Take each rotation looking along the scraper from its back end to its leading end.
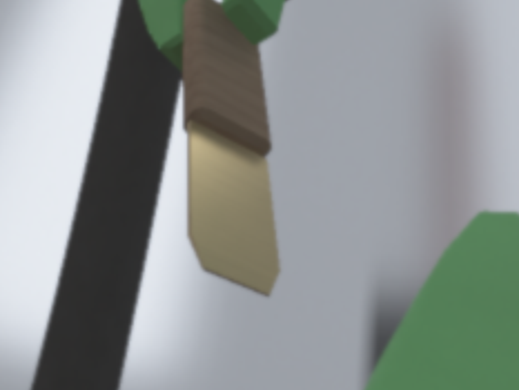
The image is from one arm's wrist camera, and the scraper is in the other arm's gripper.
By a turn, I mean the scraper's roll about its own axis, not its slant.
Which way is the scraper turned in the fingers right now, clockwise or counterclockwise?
Clockwise
